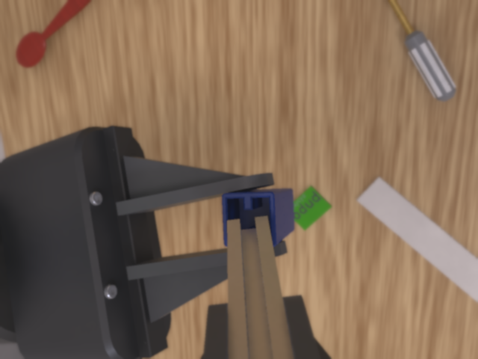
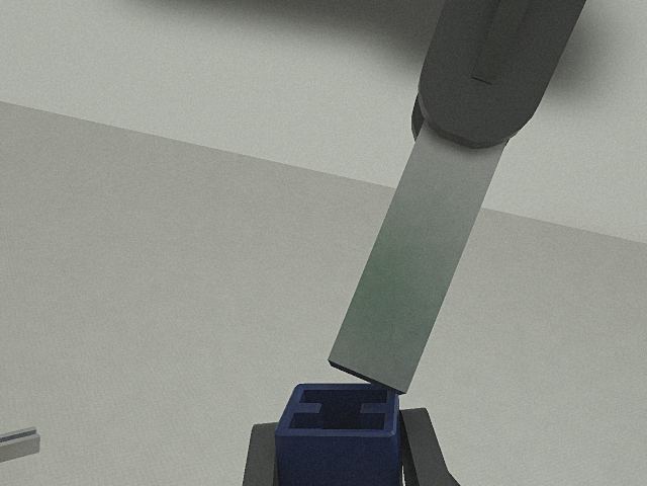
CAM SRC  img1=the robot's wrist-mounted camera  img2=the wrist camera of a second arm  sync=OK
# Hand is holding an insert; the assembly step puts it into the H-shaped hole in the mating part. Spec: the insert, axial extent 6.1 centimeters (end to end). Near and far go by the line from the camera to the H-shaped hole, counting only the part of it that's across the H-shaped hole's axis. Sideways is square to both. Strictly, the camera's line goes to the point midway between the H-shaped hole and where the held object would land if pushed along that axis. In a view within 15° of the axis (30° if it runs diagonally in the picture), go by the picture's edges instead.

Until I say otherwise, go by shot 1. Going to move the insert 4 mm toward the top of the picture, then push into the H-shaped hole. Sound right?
Not yet. Tilt the insert's back end 28° toward the top of the picture and 5° to the far side, pivoting on its tip. Then make that move, and guide it straight in.
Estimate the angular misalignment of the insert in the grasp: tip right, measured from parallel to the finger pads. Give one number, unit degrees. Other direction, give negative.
0
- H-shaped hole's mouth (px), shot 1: (248, 219)
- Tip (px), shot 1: (249, 234)
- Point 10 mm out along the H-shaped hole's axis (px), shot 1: (239, 223)
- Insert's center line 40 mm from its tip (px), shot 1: (258, 330)
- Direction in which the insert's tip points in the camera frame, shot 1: [-0.03, -0.40, 0.92]
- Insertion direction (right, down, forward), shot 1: [0.27, -0.01, 0.96]
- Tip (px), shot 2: (365, 375)
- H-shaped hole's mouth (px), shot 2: (340, 405)
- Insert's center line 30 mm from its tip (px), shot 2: (440, 188)
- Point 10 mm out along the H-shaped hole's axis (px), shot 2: (335, 341)
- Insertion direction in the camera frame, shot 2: [0.07, 0.98, 0.17]
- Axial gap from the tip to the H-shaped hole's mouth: 4 mm
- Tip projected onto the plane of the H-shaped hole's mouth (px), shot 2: (367, 402)
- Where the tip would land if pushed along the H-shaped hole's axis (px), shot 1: (252, 232)
